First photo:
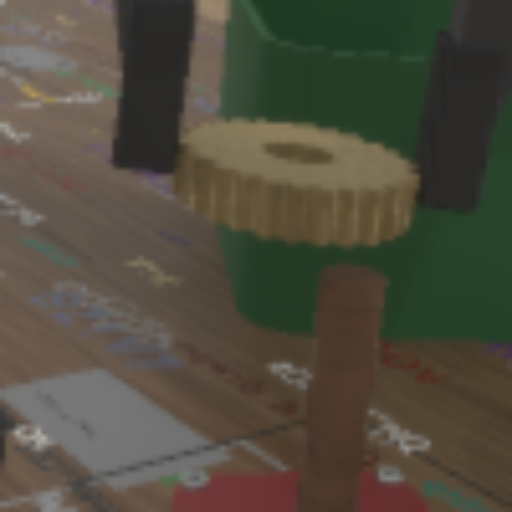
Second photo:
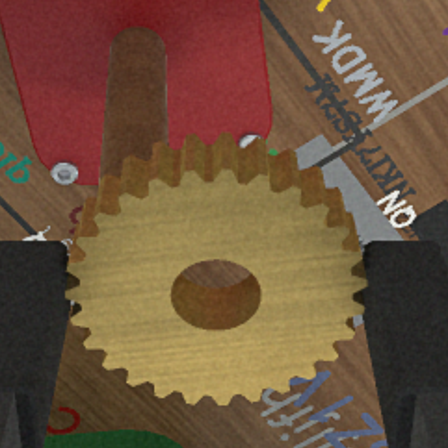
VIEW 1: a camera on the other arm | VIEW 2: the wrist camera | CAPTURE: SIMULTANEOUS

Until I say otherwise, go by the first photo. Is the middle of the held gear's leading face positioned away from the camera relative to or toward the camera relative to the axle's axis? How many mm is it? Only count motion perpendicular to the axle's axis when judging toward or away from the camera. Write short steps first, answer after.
The first photo: leading end at x=290, y=204, axle at x=353, y=276
The second photo: leading end at x=216, y=254, axle at x=133, y=207
Let g be the gap along the axis, d the offset away from the first photo's camera, and s the offset to the right in the first photo
s ≈ -11.8 mm
In the first photo it looks 10.7 mm out along the axis: 0.94 g + 0.34 d + 0.01 s = 10.7
In the second photo it looks 6.5 mm out along the axis: 0.57 g + 0.82 d - 0.06 s = 6.5
Solving: g = 12.0 mm, d = -1.3 mm
Answer: Toward, 1.3 mm
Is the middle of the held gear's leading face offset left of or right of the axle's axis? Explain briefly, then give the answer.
Leading end at x=290, y=204, axle at x=353, y=276
Gap along the axis ≈ 12.0 mm
Pushed straight on, it lands at x=284, y=271
Its miss has a component of 69.1 px left
Scale that way ≈ 5.85 px/mm
Offset = 69.1 / 5.85 = 11.8 mm
Answer: Left
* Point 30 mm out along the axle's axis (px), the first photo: x=372, y=106
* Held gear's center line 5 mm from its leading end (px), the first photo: x=295, y=176
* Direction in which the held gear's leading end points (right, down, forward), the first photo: [-0.16, 0.96, 0.25]
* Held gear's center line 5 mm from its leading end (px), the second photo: x=216, y=276
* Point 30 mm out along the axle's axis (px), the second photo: x=130, y=344
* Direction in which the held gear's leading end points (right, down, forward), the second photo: [0.00, -0.47, 0.89]
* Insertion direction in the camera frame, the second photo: [-0.06, -0.47, 0.88]
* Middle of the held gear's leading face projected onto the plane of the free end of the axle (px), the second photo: x=211, y=205
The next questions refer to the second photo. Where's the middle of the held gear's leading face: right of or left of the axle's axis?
Right
